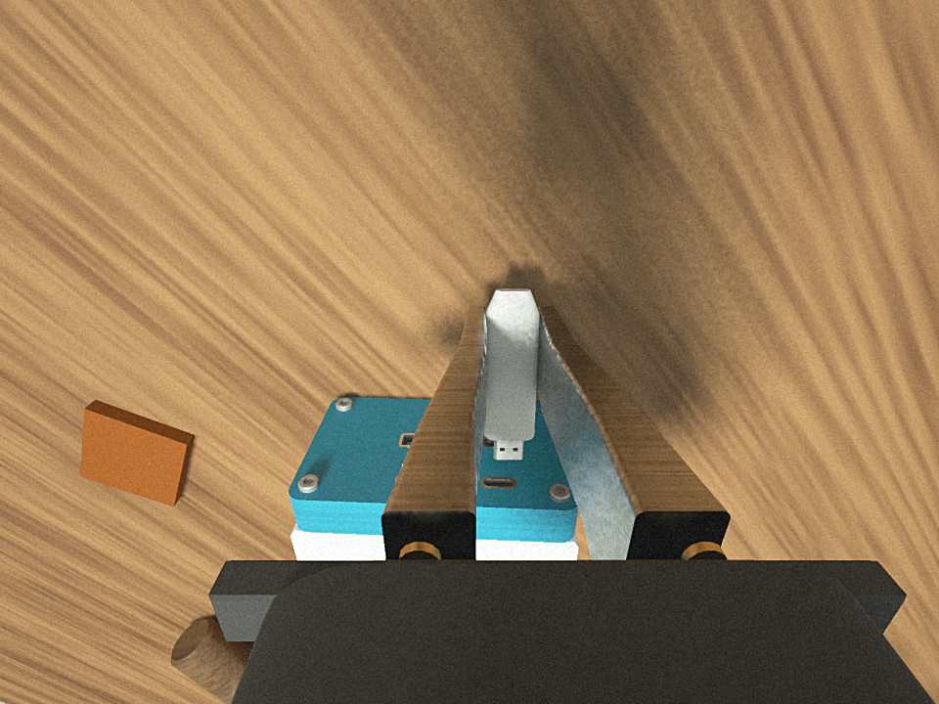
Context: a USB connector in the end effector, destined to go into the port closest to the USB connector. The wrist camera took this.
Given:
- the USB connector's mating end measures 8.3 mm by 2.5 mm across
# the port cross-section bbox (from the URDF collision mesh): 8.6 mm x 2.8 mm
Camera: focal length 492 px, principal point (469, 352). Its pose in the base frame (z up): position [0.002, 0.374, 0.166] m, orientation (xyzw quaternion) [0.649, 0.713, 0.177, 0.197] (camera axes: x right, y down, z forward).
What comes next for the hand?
Swing the USB connector's rear end 14.5° nearer to the camera, pivoting on its leading end. Twist it 3.0° clockwise, as seen from its rear end. Shift the USB connector 2.4 mm to the left and 1.4 mm nearer to the camera. Then slide it straight in.
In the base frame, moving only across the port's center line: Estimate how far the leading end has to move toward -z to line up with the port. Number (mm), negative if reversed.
-1.3
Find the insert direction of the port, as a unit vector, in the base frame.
[1.00, 0.08, 0.00]
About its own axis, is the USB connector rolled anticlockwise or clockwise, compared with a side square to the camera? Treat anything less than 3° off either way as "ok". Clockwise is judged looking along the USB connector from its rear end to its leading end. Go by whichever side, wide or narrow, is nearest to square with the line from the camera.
anticlockwise
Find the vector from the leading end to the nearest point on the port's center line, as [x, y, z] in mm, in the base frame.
[0.2, -2.5, 1.3]
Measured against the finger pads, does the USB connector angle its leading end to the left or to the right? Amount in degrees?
left, 0.3°
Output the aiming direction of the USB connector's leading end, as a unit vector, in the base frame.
[0.96, 0.08, 0.25]
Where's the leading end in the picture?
(508, 458)
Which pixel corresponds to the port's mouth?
(498, 482)
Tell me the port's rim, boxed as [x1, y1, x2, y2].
[483, 478, 513, 486]
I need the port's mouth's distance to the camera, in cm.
14.7 cm
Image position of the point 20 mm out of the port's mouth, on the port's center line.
(500, 428)
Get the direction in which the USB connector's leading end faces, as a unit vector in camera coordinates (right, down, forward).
[0.00, 0.96, 0.28]
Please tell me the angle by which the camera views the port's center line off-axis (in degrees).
44.6°
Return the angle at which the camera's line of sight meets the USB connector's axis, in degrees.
61.8°
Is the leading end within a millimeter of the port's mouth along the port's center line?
no
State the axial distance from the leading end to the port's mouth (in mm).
8.3 mm
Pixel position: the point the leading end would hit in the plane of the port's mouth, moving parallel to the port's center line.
(507, 479)
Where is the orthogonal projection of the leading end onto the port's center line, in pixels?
(499, 461)
